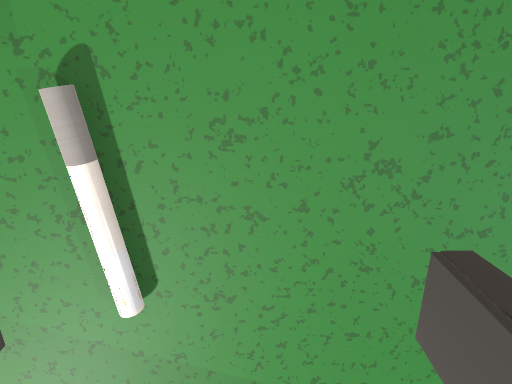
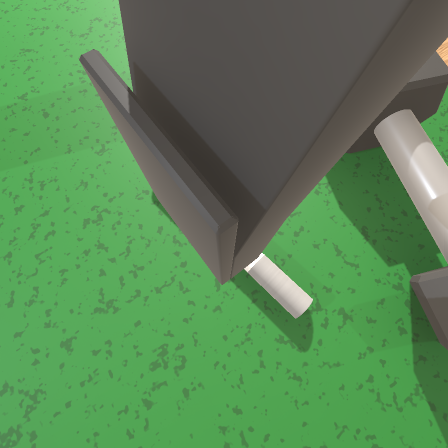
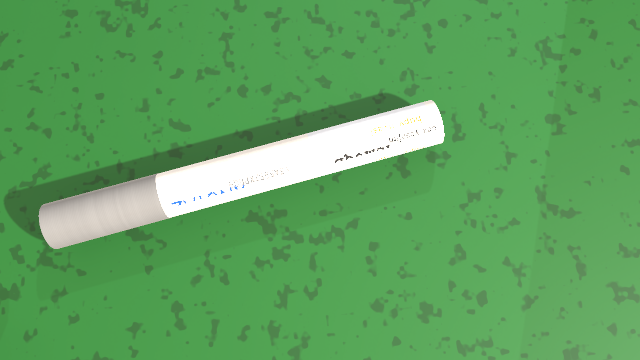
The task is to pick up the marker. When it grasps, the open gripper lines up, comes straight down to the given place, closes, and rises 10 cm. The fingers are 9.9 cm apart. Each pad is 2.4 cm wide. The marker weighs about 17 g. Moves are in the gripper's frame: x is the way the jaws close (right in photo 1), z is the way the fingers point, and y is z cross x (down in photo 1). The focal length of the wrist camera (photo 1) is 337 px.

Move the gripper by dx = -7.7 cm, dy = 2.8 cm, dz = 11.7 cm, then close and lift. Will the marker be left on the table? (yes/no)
no
